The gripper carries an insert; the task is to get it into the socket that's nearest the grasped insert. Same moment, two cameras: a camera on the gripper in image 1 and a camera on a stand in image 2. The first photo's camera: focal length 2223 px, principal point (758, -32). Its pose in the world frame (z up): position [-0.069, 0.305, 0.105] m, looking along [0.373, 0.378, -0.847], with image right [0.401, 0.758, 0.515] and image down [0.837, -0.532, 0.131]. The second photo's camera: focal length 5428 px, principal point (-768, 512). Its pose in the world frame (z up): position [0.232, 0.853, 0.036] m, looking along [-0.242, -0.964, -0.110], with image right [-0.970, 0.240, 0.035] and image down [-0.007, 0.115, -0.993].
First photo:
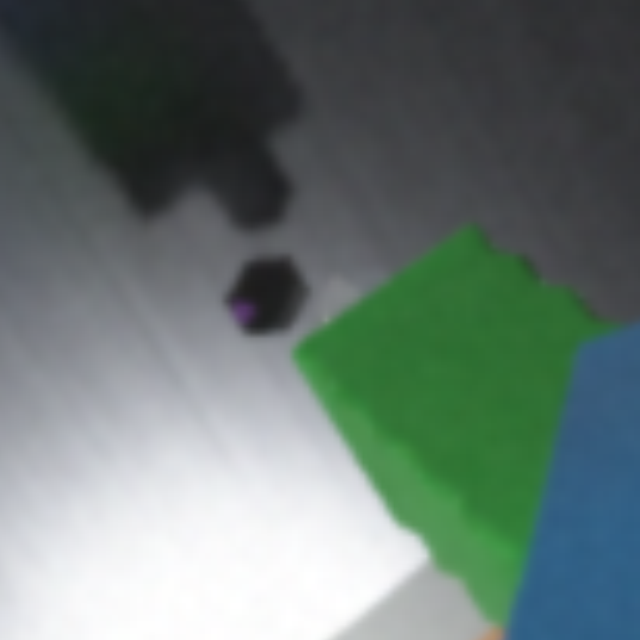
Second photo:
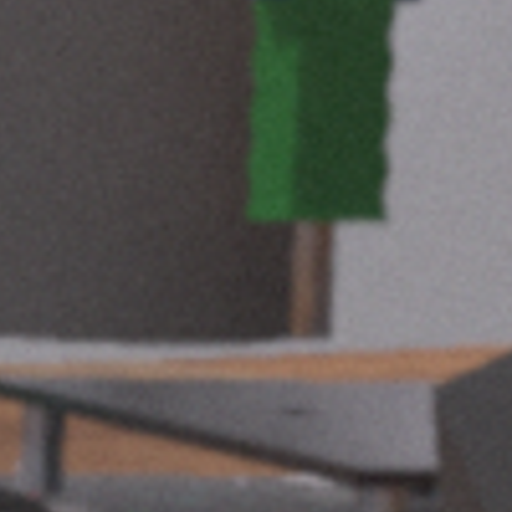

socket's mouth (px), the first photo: (268, 296)
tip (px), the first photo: (354, 305)
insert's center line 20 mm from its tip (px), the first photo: (497, 427)
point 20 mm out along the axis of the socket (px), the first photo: (402, 401)
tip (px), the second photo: (311, 339)
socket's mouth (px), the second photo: (296, 412)
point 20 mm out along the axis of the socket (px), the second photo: (307, 224)
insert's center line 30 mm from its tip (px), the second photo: (323, 55)
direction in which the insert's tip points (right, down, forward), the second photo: [-0.03, 1.00, 0.08]
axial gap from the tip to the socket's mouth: 8 mm
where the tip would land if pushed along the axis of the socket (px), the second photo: (307, 414)
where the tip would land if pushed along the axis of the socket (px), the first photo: (303, 269)

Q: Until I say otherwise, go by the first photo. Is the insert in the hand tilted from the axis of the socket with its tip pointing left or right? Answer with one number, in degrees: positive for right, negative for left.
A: 2

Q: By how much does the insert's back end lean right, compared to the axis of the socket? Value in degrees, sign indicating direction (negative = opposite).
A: -2

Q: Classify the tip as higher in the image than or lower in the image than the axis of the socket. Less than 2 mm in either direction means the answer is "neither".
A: neither

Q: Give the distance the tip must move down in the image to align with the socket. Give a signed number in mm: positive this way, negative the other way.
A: 1

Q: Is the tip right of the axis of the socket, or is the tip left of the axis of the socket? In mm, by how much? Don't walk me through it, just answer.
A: right, 2 mm

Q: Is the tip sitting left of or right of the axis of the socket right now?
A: right

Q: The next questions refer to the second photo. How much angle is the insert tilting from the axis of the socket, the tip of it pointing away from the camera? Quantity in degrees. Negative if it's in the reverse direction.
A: -2

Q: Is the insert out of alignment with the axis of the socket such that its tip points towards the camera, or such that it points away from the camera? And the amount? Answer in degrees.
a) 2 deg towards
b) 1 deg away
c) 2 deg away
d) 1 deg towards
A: a
